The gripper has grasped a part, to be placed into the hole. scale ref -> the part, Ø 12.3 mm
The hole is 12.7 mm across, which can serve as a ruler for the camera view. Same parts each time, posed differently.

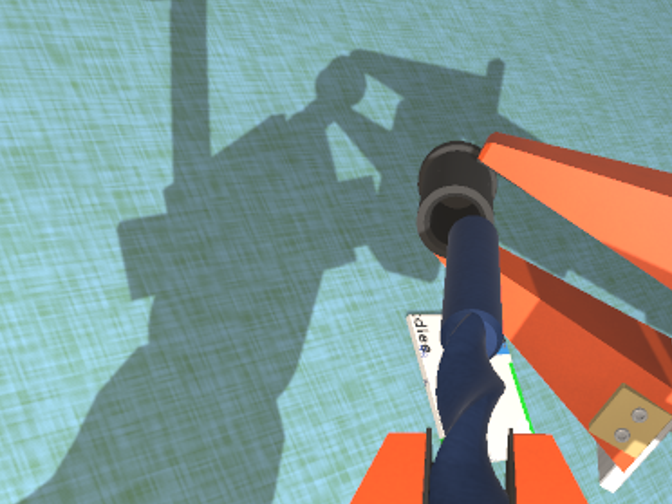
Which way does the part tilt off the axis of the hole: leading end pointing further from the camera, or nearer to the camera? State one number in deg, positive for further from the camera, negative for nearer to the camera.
-1
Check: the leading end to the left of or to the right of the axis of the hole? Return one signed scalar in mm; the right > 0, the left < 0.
4.5
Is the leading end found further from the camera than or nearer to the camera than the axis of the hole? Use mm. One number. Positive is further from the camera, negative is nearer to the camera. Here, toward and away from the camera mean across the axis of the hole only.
3.4
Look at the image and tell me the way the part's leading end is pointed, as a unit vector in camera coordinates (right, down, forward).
[0.04, -0.55, 0.83]

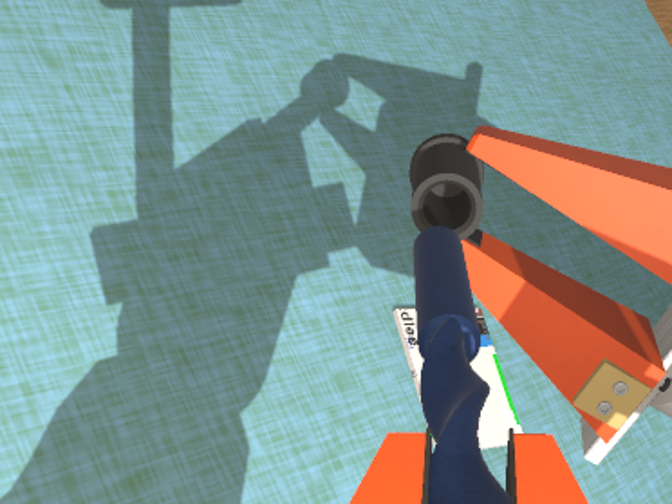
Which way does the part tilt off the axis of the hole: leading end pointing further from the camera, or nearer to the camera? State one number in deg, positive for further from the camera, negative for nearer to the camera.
1
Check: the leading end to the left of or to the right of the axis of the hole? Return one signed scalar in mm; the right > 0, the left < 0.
-2.3
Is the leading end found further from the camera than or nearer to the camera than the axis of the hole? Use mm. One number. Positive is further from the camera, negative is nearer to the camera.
4.4
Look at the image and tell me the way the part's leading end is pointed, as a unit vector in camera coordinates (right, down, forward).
[-0.05, -0.52, 0.85]
